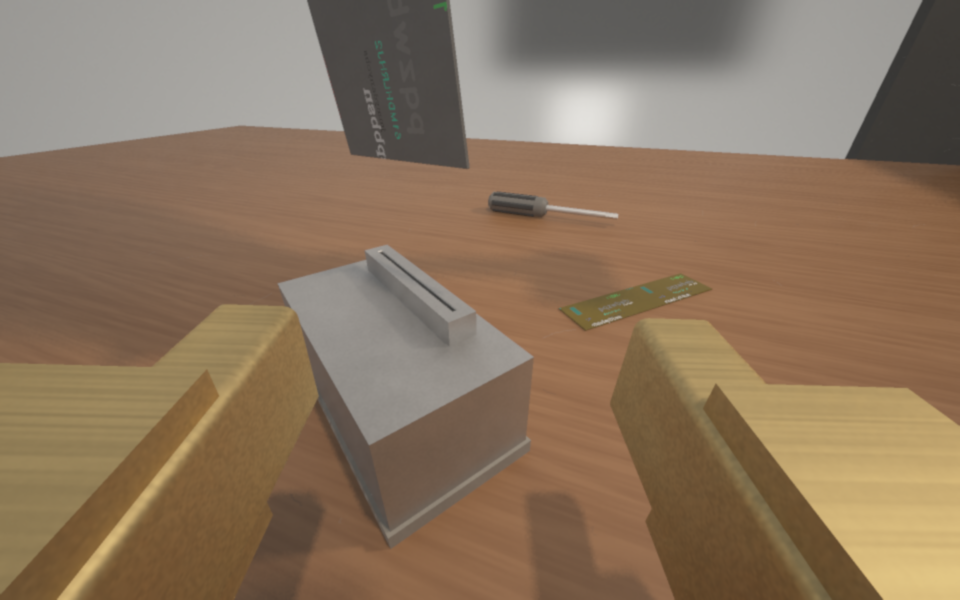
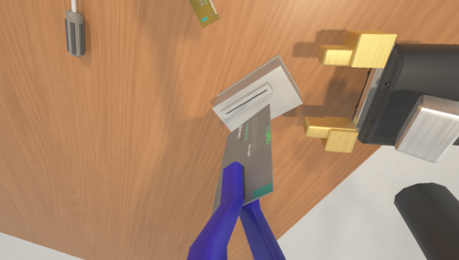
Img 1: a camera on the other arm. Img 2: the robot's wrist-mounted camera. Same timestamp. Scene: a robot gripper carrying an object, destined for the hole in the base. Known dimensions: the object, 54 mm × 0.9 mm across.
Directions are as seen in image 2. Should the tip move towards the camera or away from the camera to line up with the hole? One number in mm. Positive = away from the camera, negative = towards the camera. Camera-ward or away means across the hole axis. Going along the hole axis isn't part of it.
2.1

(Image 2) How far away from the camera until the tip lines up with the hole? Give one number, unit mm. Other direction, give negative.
2.1

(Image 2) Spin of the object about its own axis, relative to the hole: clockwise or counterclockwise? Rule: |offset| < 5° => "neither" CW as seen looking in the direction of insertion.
Counterclockwise

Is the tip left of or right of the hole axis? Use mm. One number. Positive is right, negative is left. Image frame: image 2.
5.0

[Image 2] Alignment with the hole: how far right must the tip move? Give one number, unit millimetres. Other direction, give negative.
-5.0

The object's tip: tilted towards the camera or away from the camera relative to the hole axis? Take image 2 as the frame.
Towards

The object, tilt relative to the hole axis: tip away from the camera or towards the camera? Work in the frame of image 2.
Towards

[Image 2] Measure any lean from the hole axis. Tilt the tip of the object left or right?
Right

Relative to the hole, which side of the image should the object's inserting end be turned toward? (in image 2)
Right
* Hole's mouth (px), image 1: (412, 276)
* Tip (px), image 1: (401, 160)
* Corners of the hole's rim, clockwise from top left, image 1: (379, 252), (382, 251), (454, 308), (450, 309)
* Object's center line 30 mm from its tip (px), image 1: (373, 30)
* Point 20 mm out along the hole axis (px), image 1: (406, 221)
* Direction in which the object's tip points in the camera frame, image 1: [0.11, 0.83, 0.54]
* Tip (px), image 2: (247, 120)
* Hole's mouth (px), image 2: (245, 102)
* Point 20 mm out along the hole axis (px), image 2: (243, 111)
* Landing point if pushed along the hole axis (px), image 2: (250, 101)
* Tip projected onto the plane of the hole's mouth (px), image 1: (414, 283)

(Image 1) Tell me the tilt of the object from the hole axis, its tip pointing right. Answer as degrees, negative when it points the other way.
6

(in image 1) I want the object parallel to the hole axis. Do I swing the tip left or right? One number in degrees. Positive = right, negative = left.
-6
